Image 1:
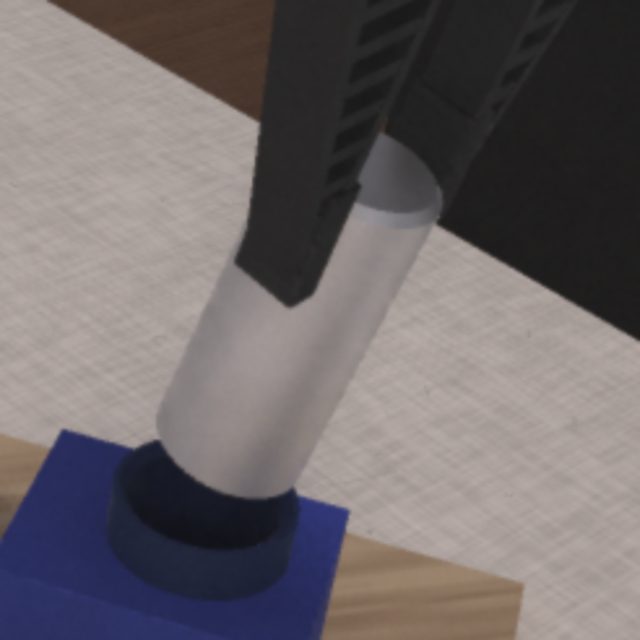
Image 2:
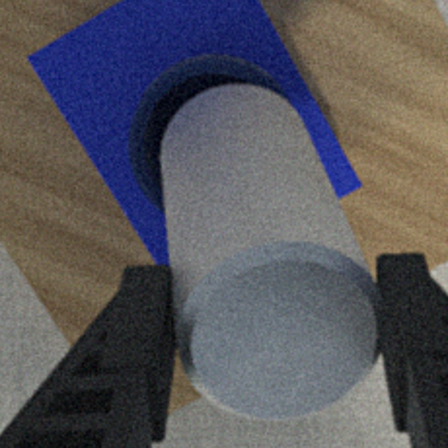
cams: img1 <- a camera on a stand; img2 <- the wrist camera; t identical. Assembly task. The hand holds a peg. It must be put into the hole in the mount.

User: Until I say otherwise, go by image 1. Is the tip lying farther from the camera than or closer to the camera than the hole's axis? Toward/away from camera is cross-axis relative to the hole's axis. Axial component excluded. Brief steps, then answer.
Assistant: Tip at (225, 447), hole at (206, 492)
Gap along the axis ≈ 9.5 mm
Pushed straight in, it lands at (219, 484)
Its miss has a component of 10.5 px farther from the camera
Scale that way ≈ 2.92 px/mm
Offset = 10.5 / 2.92 = 3.6 mm
=> farther
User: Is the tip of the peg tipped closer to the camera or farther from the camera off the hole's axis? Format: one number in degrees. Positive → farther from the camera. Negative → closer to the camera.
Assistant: 4
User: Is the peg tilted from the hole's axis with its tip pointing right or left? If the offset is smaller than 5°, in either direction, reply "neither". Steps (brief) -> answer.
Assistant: Tip at (225, 447)
50 mm back along its center line: (317, 263)
If it were straight, that would be at (264, 239)
The difference has a component of 56.1 px right
At about 5.3 px/mm, that's 56.1 / 5.3 = 10.6 mm
Its tail end leans asin(10.6 / 50) = 12° that way, so its tip points left
=> left
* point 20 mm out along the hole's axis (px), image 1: (220, 414)
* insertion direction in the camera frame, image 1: [-0.08, 0.86, 0.50]
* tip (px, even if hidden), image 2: (235, 152)
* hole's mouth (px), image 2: (215, 146)
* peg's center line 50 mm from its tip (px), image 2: (264, 264)
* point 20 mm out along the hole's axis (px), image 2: (215, 163)
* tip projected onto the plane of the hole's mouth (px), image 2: (234, 144)
